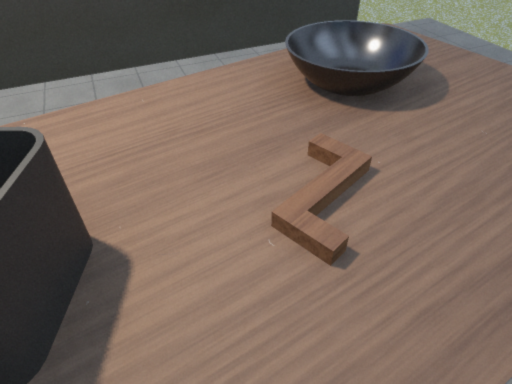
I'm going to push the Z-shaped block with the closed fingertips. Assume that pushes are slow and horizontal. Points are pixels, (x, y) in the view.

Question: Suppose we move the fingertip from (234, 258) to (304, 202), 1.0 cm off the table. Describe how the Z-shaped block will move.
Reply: It slides along with almost no turn.
